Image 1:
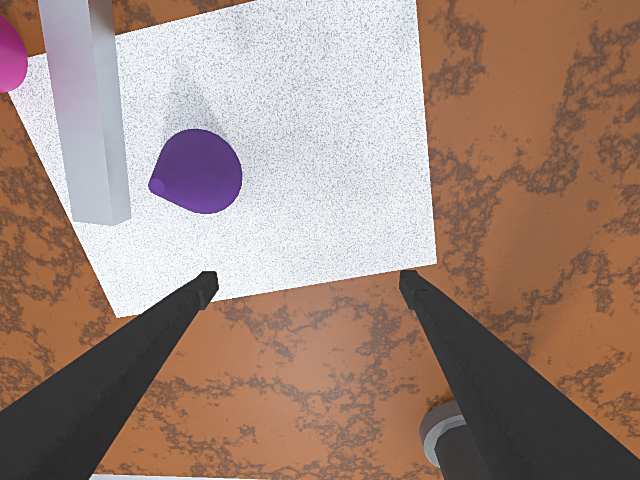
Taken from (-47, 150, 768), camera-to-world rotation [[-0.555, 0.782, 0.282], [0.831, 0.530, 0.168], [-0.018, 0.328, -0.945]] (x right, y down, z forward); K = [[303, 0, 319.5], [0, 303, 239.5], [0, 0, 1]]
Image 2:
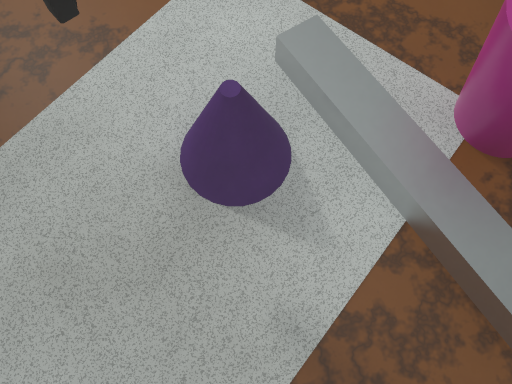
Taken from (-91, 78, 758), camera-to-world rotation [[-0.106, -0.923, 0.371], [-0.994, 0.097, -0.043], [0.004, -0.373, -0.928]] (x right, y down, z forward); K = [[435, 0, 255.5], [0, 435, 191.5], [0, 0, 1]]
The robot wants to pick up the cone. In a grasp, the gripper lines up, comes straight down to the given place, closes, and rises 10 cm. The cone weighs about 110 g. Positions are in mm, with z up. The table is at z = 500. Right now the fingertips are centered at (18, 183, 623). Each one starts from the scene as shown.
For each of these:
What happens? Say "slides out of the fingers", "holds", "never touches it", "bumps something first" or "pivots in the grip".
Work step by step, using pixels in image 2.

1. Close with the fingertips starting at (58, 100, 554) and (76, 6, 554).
Open fingertips: (188, 86) and (348, 46)
Their height above the table: 54 mm
Way in: clear.
Between the pads: nothing. They close 4 mm to the side of it.
Answer: never touches it

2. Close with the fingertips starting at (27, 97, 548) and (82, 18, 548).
Open fingertips: (198, 138) and (324, 46)
Their height above the table: 48 mm
Way in: clear.
The fingers overlap it by 25 mm from their tips.
Width at the pads: 31 mm
Once gripped, the pads press on it about 25° from head-on.
Weight: about 110 g
Center of mass: (234, 138), 1 mm horizontally from the middle of where it's gripped
The pads can hold that.
Answer: holds

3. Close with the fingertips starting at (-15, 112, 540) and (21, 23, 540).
Open fingertips: (175, 219) and (331, 143)
Their height above the table: 40 mm
Way in: clear.
Between the pads: nothing. They close 15 mm to the side of it.
Answer: never touches it
